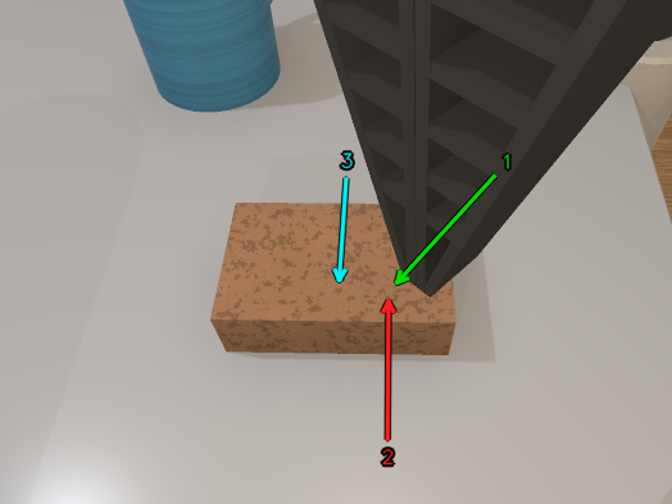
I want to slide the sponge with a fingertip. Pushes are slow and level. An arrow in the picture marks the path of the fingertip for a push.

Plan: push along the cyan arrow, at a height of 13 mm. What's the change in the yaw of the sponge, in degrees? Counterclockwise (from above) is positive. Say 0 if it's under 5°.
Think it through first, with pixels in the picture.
The push goes from (346, 178) to (339, 280).
In the picture, it goes mostly down.
The center of mass is at (339, 276).
The push's line passes through the center of mass.
Pushing down, through the center of mass, slides it with almost no turn.
Answer: 0
